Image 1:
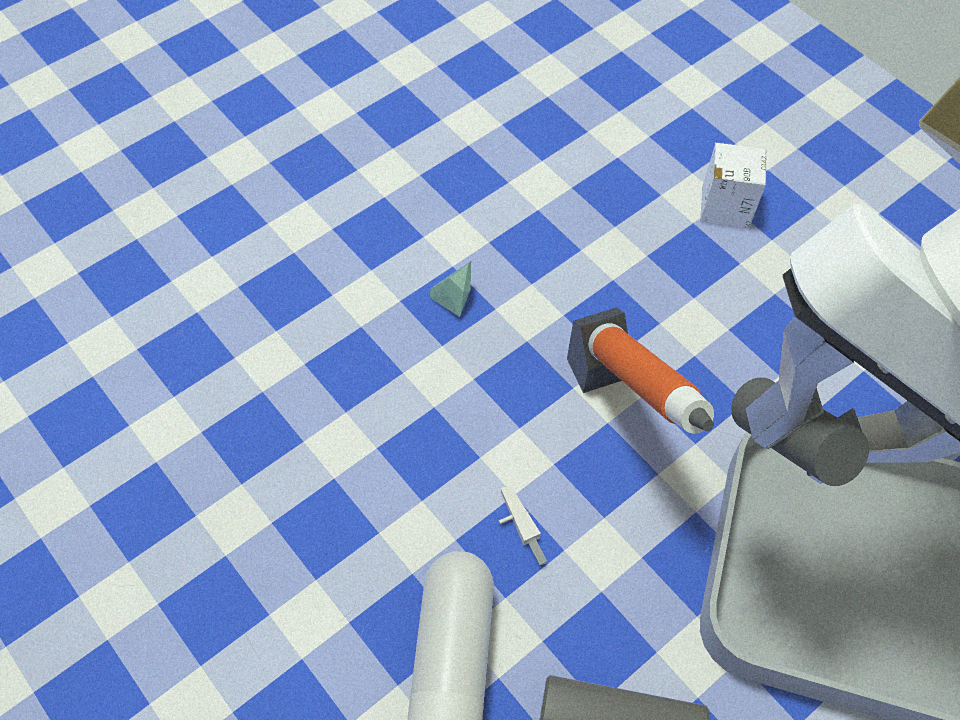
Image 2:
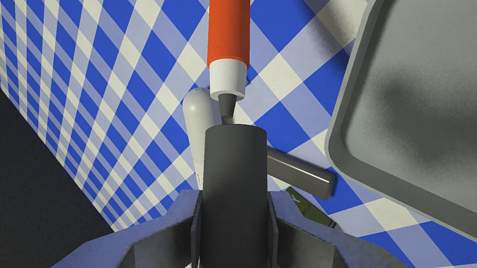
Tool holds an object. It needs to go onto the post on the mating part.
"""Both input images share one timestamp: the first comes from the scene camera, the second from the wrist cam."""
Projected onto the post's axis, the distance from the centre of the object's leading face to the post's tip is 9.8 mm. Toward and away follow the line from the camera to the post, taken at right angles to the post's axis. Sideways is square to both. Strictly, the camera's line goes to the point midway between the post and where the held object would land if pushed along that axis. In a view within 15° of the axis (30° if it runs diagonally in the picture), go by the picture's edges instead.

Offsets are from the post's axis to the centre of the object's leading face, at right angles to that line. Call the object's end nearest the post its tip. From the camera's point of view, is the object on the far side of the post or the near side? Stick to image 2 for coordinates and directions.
The near side

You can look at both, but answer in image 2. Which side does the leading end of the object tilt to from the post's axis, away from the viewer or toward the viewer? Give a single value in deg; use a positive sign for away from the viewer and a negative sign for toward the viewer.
+3
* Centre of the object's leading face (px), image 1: (755,403)
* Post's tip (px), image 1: (708,425)
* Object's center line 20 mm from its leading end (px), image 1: (787,423)
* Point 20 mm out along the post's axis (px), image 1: (735,448)
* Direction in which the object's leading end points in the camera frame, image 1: [-0.31, -0.31, 0.90]
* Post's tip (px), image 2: (227,116)
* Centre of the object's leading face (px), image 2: (236,132)
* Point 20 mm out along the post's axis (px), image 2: (225,168)
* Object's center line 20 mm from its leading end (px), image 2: (234,194)
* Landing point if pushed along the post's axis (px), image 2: (236,103)
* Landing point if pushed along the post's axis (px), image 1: (741,393)

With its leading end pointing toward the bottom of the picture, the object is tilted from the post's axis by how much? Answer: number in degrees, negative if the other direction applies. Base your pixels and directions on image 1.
+3
